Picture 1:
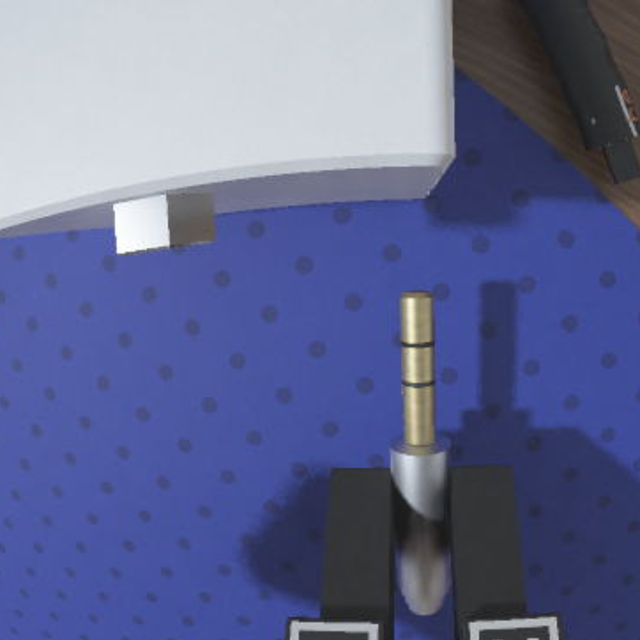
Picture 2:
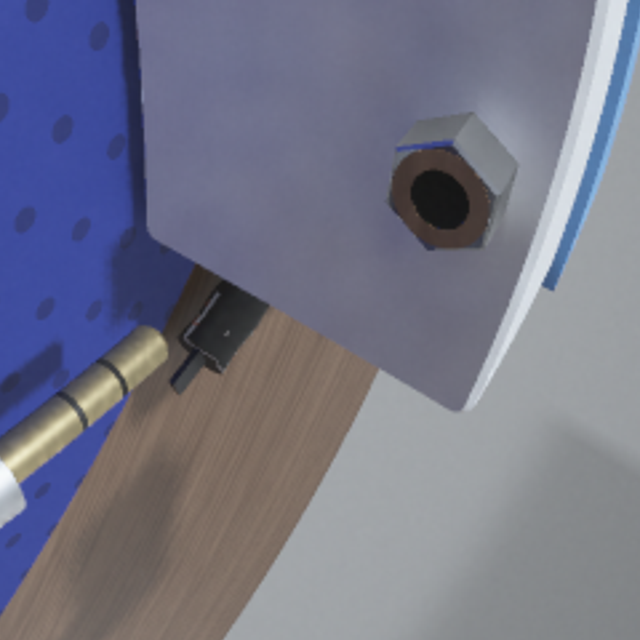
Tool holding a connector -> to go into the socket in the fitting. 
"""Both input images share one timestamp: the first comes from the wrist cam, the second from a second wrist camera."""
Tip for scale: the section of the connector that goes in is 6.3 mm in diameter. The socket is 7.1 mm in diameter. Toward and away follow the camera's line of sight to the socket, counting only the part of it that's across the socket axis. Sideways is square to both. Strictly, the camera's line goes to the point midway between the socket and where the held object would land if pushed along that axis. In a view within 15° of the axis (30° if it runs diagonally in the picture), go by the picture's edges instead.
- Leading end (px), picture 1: (416, 291)
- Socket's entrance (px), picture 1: (165, 249)
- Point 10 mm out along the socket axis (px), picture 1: (173, 323)
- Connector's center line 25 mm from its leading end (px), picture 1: (419, 419)
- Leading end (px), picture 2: (155, 339)
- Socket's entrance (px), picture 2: (439, 200)
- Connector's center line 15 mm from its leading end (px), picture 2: (79, 403)
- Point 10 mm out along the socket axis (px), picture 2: (400, 253)
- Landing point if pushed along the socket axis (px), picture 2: (205, 294)
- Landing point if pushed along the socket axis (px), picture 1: (415, 228)

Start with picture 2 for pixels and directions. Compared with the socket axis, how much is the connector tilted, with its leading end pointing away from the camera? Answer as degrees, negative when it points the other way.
0

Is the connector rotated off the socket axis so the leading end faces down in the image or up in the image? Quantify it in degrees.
0 deg

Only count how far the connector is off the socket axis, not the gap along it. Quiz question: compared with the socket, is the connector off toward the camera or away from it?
Away from it

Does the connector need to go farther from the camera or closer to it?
Closer to the camera, by 43.2 mm.

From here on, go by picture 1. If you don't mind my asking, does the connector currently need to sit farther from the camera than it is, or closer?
closer
